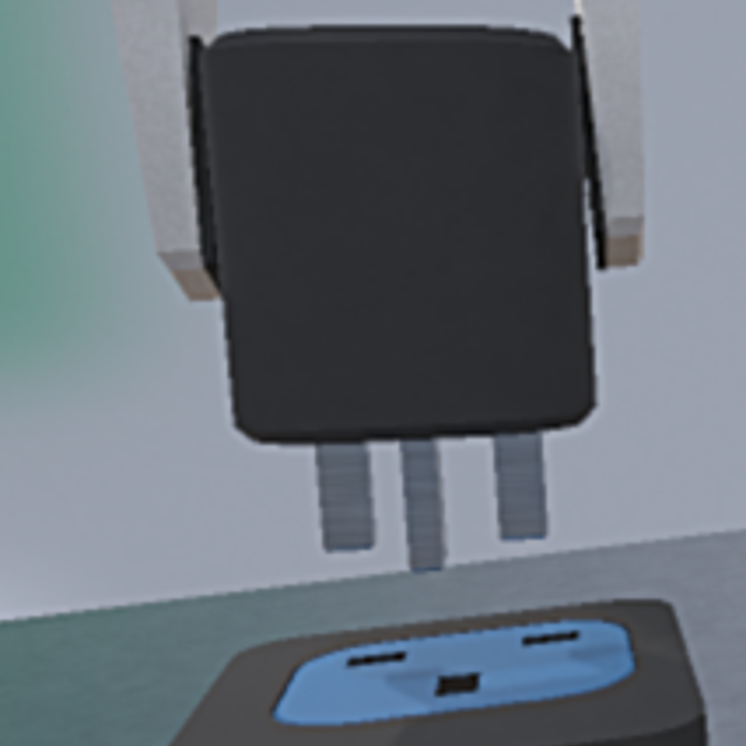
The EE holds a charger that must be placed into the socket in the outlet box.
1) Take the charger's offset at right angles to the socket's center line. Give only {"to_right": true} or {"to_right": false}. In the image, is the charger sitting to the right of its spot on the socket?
{"to_right": false}
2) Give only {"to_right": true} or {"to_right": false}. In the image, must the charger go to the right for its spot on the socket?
{"to_right": true}
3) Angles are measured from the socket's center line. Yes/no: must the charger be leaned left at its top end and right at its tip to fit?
yes
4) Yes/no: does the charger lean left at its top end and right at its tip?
no
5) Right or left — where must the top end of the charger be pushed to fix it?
It must be pushed to the left.
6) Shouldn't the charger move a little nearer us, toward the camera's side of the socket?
Yes
